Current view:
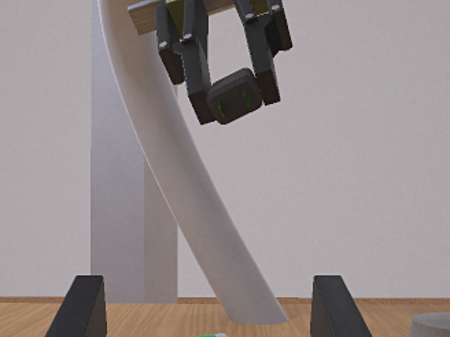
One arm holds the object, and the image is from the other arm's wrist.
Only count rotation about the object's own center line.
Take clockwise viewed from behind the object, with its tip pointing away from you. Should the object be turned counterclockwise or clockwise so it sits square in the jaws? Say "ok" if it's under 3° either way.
Counterclockwise
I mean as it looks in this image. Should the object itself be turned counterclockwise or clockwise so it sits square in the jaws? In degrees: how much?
Clockwise, 9°
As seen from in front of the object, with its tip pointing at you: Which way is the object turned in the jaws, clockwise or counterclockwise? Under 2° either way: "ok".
Counterclockwise
